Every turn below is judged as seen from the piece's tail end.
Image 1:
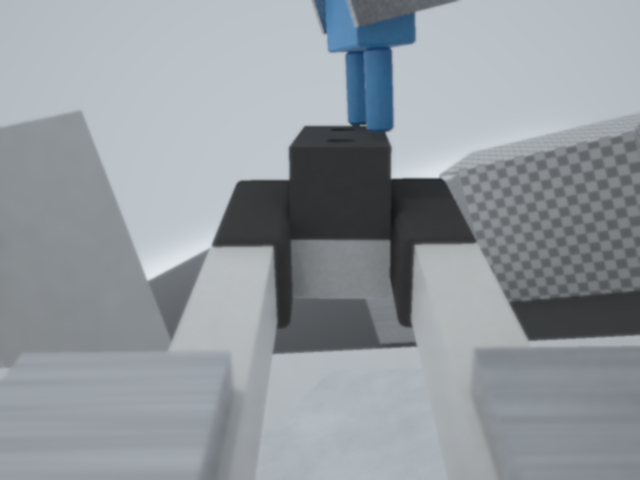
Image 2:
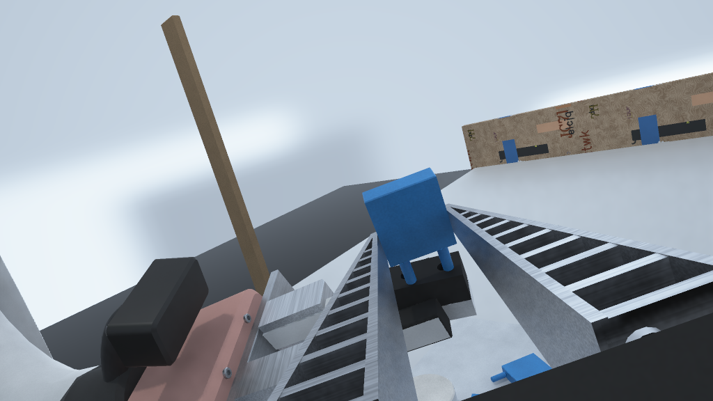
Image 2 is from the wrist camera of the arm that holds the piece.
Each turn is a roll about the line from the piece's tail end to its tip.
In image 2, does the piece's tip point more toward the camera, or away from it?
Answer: Away
